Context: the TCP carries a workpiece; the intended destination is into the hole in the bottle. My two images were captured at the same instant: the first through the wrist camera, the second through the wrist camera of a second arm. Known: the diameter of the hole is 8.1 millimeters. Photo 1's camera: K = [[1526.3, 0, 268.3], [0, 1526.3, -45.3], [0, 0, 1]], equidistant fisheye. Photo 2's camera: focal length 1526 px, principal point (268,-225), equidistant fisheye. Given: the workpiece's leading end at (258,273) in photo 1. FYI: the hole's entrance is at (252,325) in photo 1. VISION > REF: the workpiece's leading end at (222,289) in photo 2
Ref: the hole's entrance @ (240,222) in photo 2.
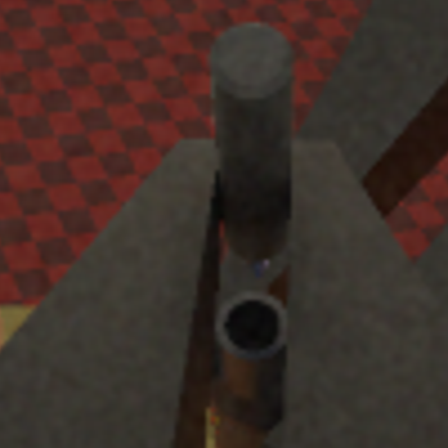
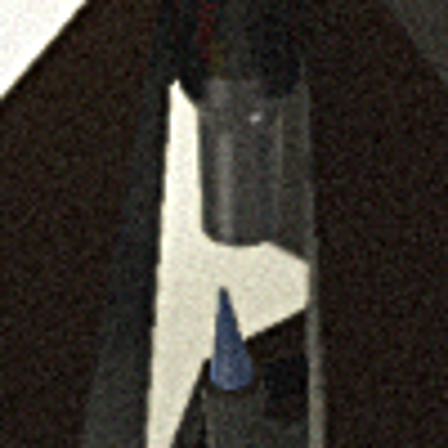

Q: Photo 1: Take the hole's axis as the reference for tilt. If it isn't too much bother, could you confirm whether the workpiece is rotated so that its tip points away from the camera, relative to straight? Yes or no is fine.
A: Yes
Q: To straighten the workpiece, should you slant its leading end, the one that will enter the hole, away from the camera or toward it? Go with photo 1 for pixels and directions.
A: toward
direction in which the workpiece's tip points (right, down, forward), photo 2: [-0.06, -0.91, -0.41]
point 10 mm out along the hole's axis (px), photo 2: (242,280)
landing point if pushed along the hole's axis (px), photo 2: (221,242)
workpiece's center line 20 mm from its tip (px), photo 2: (233,391)
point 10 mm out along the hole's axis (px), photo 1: (251,299)
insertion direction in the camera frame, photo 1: [0.01, 0.58, 0.82]
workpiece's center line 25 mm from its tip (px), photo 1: (256,209)
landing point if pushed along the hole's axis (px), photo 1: (259,294)
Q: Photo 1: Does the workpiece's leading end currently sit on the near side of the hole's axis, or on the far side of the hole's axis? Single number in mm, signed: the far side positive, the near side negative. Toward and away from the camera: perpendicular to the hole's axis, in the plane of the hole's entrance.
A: 4.8
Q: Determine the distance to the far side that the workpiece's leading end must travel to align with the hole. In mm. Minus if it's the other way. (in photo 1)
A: -4.8
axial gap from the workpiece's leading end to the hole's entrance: 7.8 mm
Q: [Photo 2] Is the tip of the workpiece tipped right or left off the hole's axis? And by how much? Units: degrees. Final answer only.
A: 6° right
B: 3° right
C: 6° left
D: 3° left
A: D
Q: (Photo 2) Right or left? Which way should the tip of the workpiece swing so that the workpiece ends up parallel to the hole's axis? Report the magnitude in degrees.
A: 3° right
